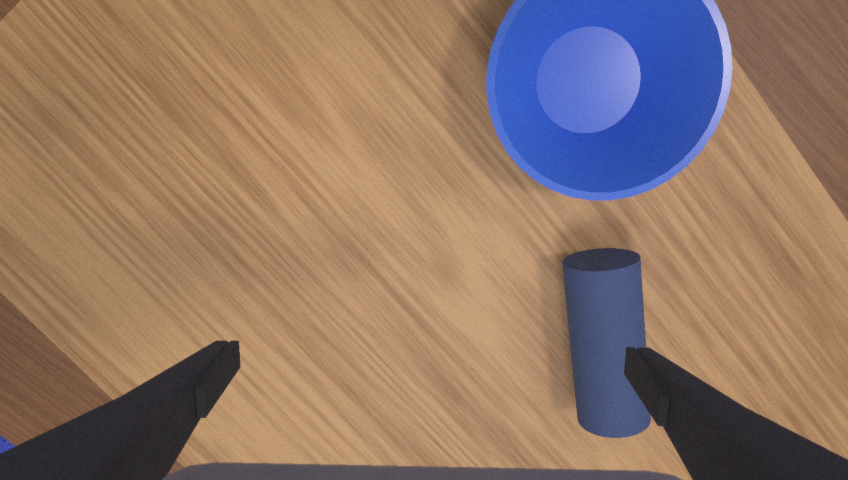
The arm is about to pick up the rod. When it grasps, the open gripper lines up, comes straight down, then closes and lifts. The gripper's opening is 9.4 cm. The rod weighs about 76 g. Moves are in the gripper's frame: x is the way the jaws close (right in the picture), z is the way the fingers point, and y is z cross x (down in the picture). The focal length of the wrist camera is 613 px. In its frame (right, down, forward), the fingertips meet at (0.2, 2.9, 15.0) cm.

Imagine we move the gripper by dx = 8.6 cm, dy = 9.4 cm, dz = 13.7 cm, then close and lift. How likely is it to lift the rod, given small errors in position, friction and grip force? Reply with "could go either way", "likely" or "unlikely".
could go either way

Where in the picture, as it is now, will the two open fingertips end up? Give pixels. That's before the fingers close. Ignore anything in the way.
(508, 412) and (698, 415)

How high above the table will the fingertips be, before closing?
2.2 cm

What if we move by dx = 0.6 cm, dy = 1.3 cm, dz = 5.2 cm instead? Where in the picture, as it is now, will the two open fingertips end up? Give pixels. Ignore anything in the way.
(310, 324) and (593, 328)

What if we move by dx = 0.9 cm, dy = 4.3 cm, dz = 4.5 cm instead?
(316, 415) and (599, 420)

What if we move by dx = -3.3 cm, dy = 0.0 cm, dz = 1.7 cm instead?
(138, 324) and (482, 330)

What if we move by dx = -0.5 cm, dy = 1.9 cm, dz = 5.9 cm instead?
(282, 331) and (553, 335)

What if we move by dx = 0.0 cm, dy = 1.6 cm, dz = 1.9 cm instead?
(264, 377) and (598, 383)
